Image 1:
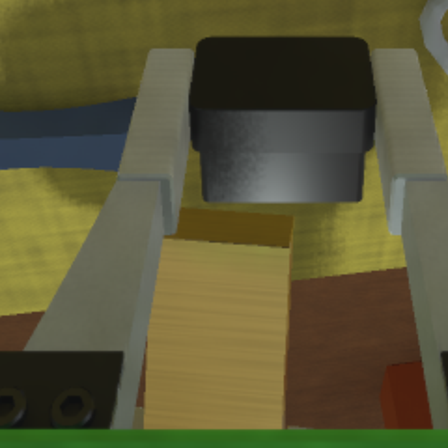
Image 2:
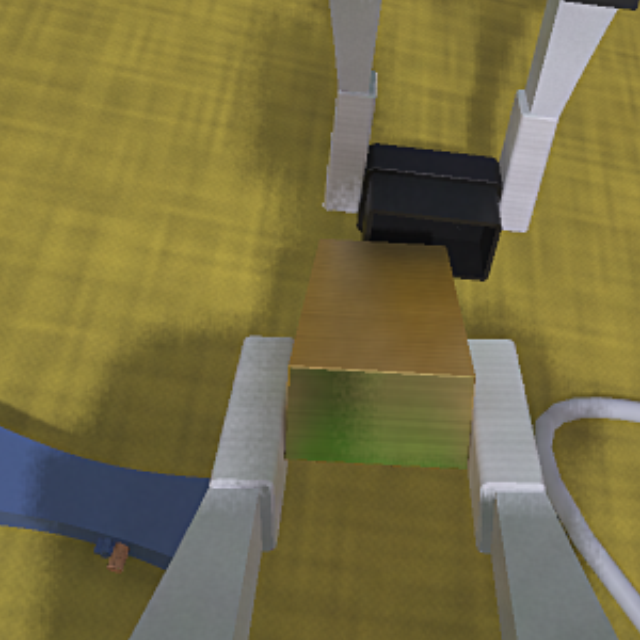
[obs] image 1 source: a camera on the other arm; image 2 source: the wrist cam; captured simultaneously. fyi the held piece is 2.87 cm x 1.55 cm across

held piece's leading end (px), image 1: (225, 225)
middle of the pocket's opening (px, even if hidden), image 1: (282, 166)
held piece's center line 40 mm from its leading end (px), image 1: (217, 409)
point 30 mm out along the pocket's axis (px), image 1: (282, 264)
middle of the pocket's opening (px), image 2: (430, 246)
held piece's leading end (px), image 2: (380, 274)
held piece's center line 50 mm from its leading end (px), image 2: (379, 363)
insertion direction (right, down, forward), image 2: [0.01, -0.58, 0.81]
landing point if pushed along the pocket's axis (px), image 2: (381, 232)
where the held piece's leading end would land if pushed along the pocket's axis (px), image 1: (223, 175)
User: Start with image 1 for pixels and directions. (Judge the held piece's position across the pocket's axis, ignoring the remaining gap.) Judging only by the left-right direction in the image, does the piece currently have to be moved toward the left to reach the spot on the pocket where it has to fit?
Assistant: No
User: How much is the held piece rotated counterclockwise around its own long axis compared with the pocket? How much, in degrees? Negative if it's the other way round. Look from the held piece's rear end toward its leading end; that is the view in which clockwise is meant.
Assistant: 4
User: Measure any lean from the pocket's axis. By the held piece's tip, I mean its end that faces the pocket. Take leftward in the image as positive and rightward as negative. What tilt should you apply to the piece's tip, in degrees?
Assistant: 4°
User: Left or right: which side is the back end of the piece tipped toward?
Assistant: Left
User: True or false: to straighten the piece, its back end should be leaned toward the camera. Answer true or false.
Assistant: false
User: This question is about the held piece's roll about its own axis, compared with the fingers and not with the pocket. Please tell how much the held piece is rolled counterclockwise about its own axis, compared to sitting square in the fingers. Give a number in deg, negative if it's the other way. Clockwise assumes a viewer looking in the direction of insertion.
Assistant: -3
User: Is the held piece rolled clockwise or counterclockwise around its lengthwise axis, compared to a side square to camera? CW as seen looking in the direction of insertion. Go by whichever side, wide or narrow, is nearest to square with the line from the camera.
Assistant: counterclockwise
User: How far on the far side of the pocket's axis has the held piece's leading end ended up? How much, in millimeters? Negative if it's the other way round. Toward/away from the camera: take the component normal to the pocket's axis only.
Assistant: -2.0
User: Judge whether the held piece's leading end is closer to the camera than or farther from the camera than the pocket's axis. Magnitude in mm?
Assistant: closer, 2.0 mm
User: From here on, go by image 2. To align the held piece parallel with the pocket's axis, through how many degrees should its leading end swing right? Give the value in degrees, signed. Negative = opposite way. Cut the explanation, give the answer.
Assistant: 1
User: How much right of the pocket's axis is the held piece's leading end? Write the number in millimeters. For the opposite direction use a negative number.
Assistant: -11.7
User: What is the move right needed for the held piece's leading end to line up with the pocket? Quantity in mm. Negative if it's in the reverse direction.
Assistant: 11.7
